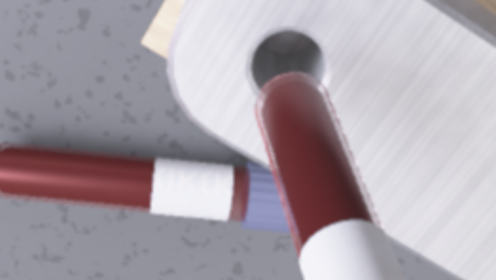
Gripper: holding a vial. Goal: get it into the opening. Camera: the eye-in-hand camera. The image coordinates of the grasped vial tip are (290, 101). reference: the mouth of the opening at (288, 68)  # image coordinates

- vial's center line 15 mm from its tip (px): (318, 179)
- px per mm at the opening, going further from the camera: 6.9
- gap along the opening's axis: 13 mm
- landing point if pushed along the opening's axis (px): (289, 68)
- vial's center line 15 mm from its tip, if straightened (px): (291, 147)
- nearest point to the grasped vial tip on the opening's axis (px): (289, 101)

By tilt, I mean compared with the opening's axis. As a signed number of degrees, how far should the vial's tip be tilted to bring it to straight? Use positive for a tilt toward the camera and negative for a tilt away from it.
-18°

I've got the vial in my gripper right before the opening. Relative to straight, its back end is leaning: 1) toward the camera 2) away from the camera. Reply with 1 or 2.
2

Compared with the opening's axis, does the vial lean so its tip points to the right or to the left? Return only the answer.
left

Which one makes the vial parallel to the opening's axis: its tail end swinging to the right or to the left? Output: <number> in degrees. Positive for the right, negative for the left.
-12
